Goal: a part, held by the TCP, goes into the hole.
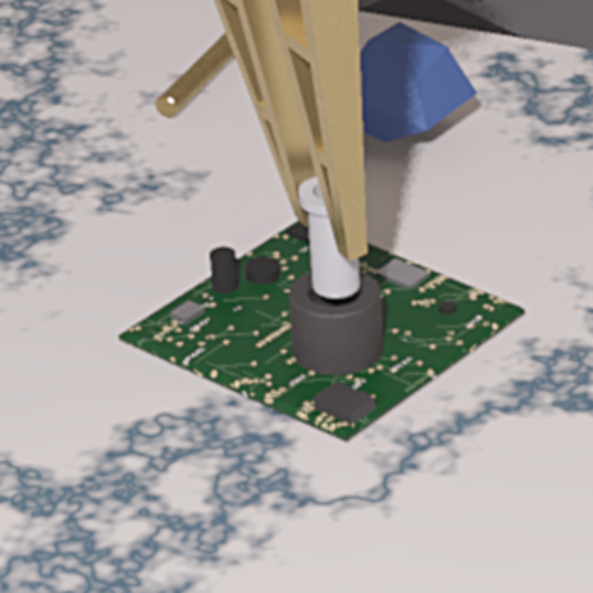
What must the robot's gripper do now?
It's lined up and straight, so slide it straight in.
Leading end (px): (336,284)
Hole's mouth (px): (334,291)
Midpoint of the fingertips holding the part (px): (330,234)
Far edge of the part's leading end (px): (335,272)
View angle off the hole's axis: 57 degrees
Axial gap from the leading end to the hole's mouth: 1.4 mm
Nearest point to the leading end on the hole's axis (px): (334,285)
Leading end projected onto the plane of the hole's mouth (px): (336,290)
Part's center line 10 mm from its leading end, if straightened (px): (333,242)
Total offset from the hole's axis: 0.5 mm
